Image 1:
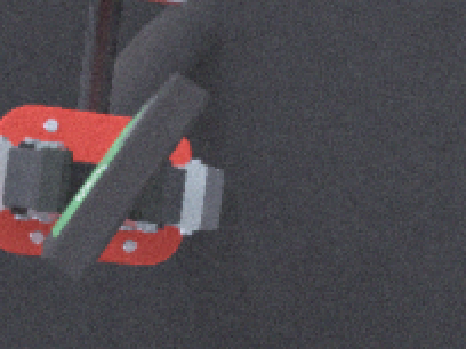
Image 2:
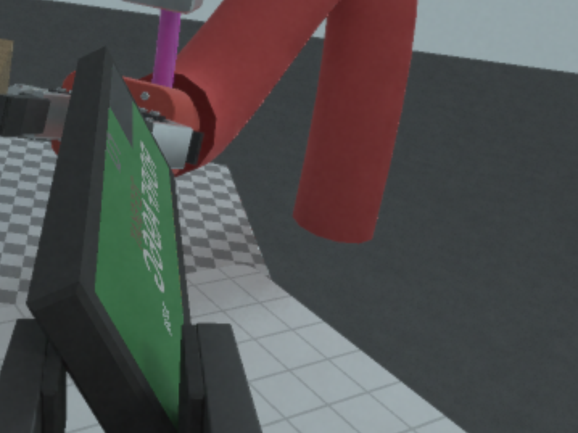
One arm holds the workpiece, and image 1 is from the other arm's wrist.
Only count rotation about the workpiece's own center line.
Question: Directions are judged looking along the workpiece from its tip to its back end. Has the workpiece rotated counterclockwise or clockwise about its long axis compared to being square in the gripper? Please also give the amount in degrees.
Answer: Clockwise, 27 deg
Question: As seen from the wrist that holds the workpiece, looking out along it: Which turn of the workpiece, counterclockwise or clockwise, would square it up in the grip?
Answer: Clockwise
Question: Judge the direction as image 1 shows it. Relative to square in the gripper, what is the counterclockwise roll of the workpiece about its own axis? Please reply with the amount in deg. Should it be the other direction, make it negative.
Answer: -27
